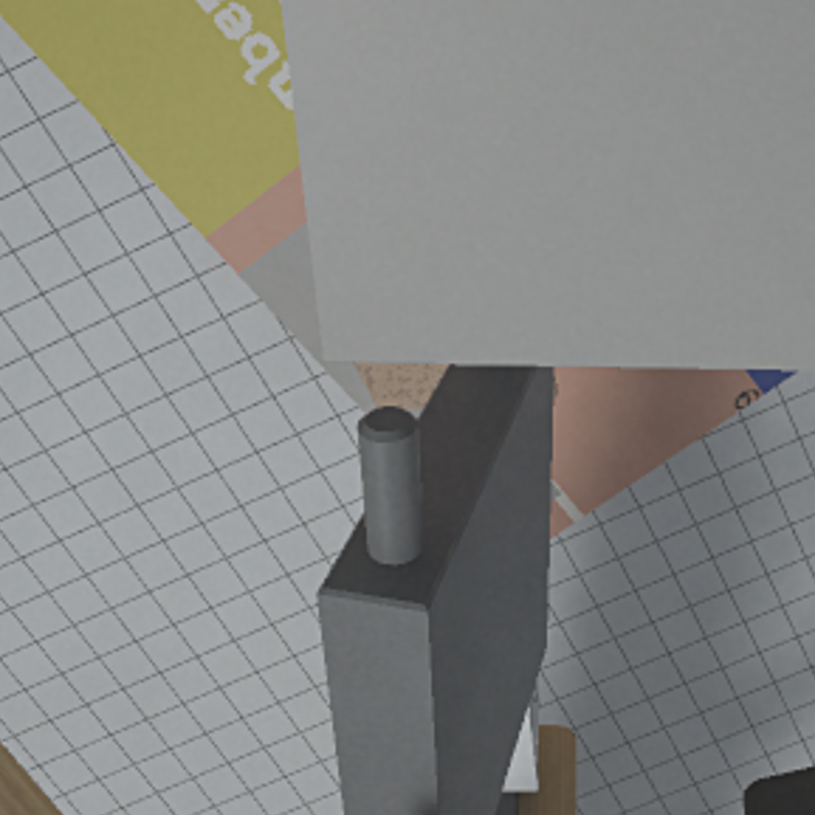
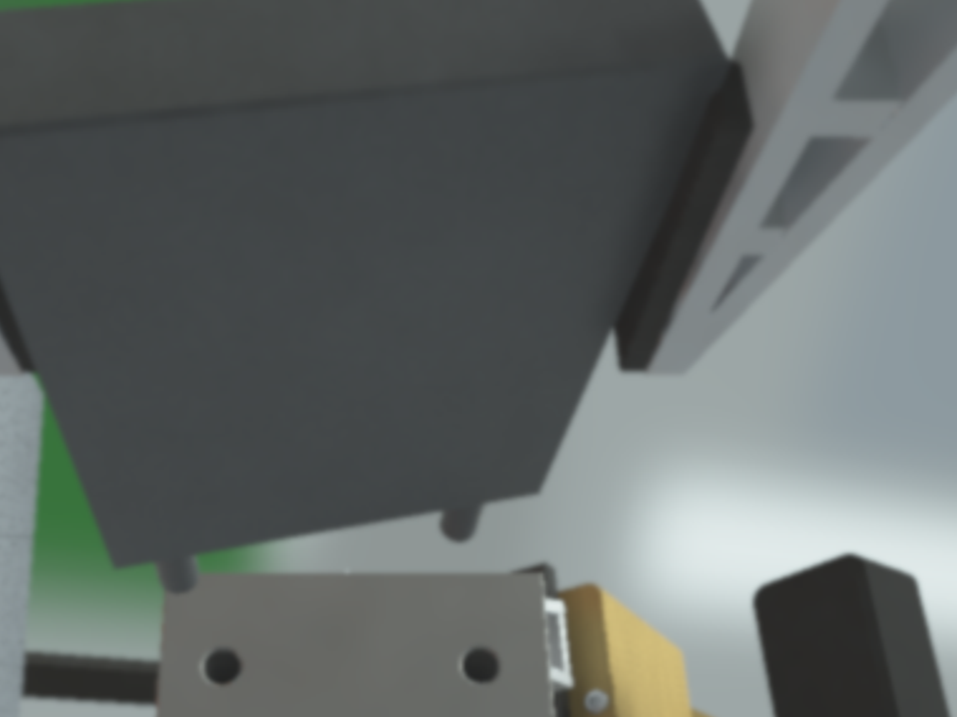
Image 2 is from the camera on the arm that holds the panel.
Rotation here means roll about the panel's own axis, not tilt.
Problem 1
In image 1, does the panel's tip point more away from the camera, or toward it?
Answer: toward
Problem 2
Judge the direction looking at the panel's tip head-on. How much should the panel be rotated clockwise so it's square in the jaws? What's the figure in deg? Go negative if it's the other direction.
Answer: -12
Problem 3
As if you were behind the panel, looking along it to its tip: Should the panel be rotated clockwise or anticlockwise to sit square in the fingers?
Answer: clockwise
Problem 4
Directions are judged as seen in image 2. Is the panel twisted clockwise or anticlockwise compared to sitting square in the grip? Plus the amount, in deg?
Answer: anticlockwise, 12°
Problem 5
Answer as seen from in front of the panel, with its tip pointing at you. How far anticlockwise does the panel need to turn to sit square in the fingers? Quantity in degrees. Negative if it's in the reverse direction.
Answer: 12
